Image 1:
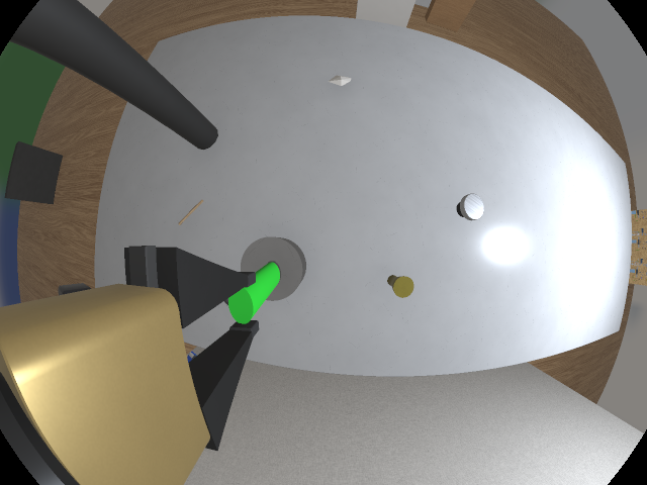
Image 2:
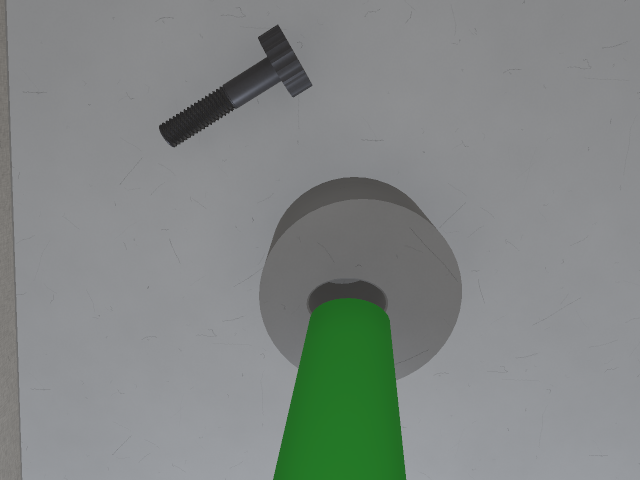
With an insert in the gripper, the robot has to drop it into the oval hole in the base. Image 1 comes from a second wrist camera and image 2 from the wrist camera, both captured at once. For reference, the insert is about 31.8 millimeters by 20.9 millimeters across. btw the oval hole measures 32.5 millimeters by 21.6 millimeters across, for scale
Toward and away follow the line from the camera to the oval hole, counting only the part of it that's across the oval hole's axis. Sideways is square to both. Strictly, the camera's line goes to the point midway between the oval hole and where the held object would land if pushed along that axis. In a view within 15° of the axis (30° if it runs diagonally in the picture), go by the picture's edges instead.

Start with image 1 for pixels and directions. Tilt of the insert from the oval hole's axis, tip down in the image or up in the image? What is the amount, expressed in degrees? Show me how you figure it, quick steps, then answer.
Tip at (271, 274)
50 mm back along its center line: (261, 285)
If it were straight, that would be at (260, 281)
The difference has a component of 3.9 px down in the image
At about 0.97 px/mm, that's 3.9 / 0.97 = 4.0 mm
Its back end leans asin(4.0 / 50) = 5° that way, so its tip points up in the image
So: up, 5°

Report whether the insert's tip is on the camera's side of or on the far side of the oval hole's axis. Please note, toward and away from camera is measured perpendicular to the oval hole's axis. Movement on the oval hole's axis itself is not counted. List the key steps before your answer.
Image 1: tip at (271, 274), oval hole at (272, 273)
Image 2: tip at (349, 322), oval hole at (347, 303)
Let g be the gap along the axis, d the offset away from image 1's camera, and s the offset downward in image 1
s ≈ 0.9 mm
In image 1 it looks 1.2 mm out along the axis: 0.27 g + 0.96 d - 0.01 s = 1.2
In image 2 it looks 7.4 mm out along the axis: 0.41 g - 0.85 d + 0.33 s = 7.4
Solving: g = 12.6 mm, d = -2.3 mm
So: camera's side
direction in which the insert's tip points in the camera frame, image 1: [0.00, -0.08, 1.00]
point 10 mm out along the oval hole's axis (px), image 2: (348, 314)
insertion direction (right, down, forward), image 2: [0.00, -0.29, 0.96]
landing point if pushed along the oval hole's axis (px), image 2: (347, 309)
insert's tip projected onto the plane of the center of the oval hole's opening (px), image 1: (274, 273)
